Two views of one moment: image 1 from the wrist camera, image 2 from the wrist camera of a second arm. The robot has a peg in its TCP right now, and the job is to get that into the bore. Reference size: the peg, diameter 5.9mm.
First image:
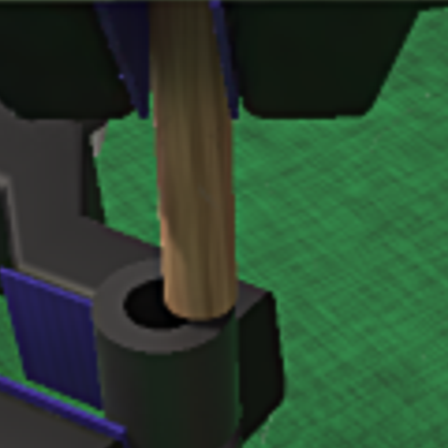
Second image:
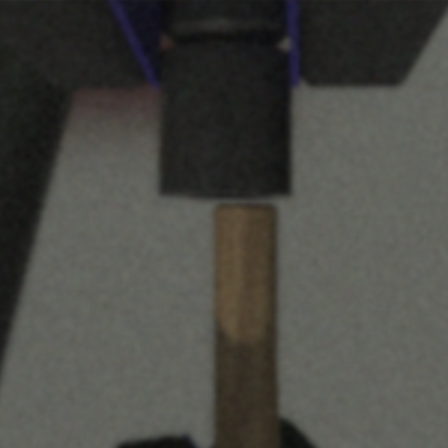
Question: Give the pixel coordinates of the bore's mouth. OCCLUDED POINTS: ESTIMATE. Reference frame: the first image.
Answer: (163, 303)
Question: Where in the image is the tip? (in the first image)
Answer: (201, 299)
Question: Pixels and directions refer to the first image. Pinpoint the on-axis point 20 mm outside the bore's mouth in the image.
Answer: (148, 101)
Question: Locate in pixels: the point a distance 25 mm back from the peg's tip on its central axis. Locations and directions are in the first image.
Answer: (189, 38)
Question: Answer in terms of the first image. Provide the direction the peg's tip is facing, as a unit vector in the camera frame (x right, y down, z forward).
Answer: [-0.02, 0.82, 0.56]
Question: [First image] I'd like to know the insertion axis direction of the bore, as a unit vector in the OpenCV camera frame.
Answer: [-0.02, 0.83, 0.56]
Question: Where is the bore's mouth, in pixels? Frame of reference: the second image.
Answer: (225, 196)
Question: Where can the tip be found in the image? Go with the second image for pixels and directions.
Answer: (245, 204)
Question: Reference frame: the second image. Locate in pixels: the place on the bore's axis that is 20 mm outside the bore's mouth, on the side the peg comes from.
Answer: (224, 420)
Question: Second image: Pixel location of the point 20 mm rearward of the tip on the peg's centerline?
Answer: (246, 422)
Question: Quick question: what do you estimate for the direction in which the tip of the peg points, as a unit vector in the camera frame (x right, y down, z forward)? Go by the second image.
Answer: [0.00, -0.99, 0.13]
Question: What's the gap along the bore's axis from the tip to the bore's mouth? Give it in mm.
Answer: 0.5 mm
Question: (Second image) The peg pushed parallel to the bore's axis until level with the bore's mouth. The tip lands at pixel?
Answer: (245, 198)
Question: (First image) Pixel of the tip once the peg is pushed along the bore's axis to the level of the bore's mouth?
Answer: (201, 304)
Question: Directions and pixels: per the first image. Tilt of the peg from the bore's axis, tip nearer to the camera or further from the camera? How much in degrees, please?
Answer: 0°
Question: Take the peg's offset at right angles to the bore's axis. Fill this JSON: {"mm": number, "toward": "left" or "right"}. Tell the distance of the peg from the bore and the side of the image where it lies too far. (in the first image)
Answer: {"mm": 3.1, "toward": "right"}
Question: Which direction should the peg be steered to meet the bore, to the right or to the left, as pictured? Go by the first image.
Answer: It should be steered to the left.
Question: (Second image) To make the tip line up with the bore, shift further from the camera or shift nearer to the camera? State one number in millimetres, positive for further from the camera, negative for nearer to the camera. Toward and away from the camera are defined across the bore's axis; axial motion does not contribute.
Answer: -2.6
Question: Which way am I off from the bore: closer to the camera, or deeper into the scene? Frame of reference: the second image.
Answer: Deeper into the scene.
